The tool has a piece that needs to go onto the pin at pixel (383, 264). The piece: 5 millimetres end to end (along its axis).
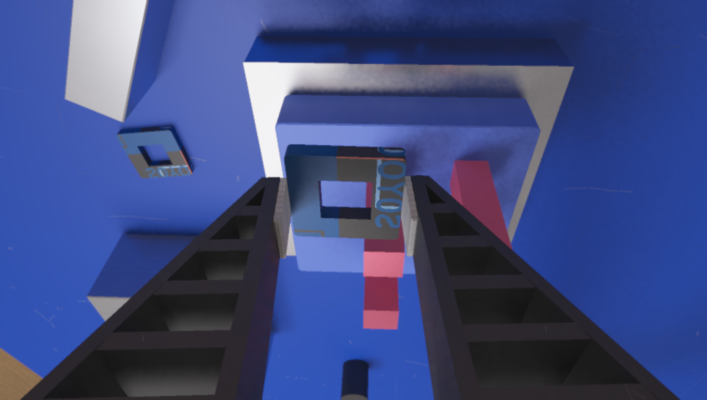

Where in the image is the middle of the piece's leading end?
[346, 188]
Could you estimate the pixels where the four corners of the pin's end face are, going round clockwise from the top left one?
[363, 251], [404, 252], [402, 277], [363, 276]
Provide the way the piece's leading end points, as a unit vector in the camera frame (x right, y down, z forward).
[0.04, -0.68, 0.73]
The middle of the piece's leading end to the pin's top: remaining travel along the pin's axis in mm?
1.1 mm
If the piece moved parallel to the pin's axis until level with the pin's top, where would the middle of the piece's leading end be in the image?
[346, 186]
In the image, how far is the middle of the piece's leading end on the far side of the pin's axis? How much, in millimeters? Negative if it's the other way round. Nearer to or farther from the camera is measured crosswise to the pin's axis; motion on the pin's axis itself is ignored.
-35.0
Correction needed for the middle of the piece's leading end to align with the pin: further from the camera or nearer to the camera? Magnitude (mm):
35.0 mm further
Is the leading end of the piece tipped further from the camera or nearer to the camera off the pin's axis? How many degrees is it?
0°
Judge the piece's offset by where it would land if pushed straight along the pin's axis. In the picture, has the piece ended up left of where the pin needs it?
Yes
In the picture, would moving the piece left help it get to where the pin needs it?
No
